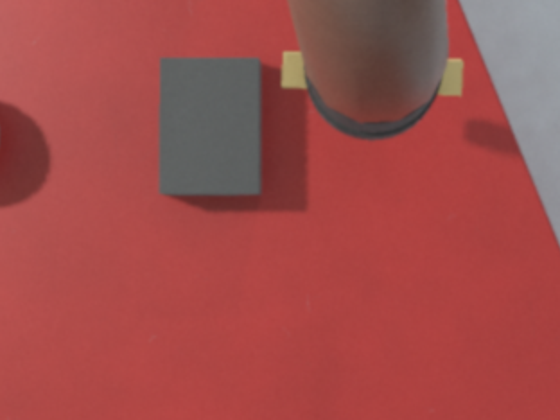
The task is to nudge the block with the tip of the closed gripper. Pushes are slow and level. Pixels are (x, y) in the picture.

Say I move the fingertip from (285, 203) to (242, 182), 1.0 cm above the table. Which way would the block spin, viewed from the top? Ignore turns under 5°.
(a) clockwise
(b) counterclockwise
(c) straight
a
